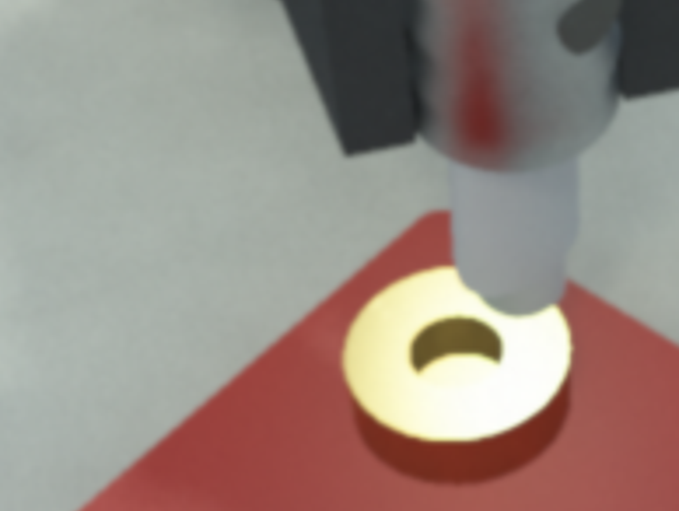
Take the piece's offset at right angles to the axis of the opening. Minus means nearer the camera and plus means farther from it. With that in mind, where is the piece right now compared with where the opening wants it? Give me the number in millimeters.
+7.8 mm

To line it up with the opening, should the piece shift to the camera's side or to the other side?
the camera's side

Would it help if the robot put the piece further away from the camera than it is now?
No

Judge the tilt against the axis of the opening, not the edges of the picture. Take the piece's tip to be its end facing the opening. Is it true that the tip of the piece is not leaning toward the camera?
Yes

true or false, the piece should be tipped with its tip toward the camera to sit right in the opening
true

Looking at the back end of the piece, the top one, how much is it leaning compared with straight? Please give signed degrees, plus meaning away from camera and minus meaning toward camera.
-4°

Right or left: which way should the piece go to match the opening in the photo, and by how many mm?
Left, 7.4 mm
